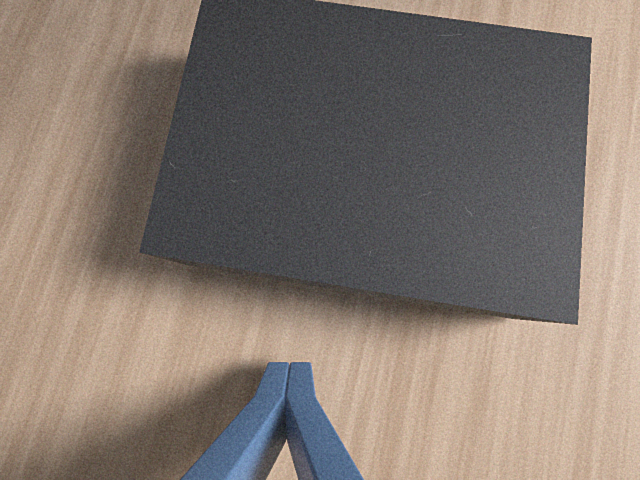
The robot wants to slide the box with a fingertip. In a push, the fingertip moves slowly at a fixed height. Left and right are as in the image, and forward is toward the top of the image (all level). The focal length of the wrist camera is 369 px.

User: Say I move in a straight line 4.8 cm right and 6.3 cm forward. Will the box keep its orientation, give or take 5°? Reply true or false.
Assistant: false
